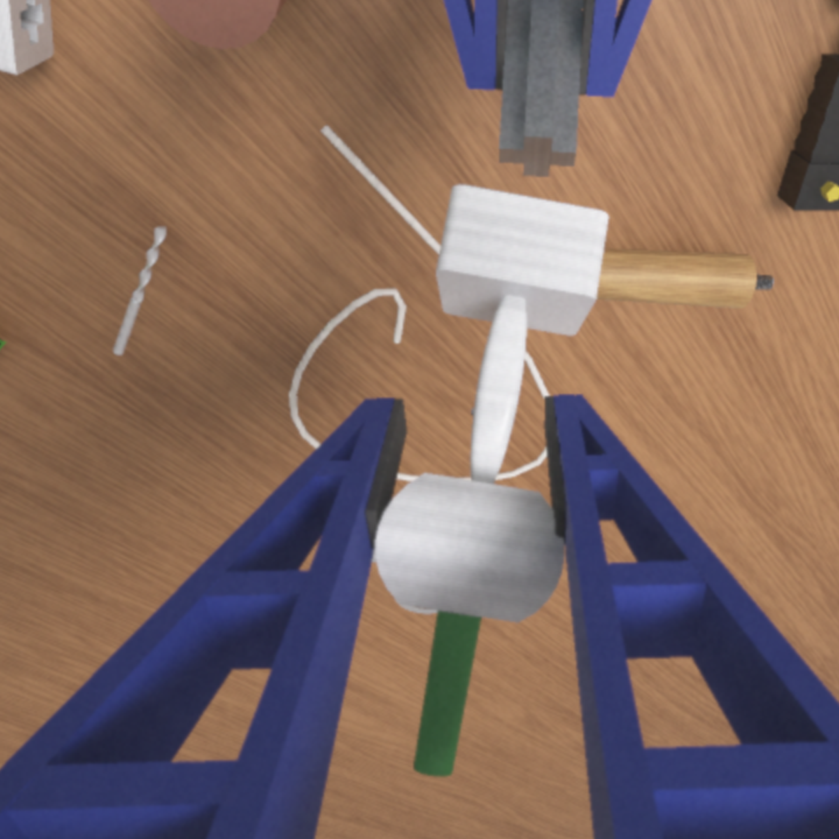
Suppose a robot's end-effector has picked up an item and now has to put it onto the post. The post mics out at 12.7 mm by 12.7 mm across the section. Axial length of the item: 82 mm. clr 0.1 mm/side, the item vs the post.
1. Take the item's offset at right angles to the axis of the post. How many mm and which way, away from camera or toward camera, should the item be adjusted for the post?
1.6 mm toward the camera.
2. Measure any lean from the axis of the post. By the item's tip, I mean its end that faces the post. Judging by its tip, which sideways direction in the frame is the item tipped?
Right
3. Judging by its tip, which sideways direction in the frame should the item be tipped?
Left
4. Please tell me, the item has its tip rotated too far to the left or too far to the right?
Too far to the right.
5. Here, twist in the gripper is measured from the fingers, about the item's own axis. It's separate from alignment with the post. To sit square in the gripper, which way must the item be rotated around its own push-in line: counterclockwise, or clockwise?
It must be rotated counterclockwise, by 3 degrees.
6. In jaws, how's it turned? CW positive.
+3°
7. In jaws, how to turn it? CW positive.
-3°
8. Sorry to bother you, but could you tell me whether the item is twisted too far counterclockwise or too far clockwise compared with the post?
Clockwise
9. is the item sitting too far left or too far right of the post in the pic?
too far left
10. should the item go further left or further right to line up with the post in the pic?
further right
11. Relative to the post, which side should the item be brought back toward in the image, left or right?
Right
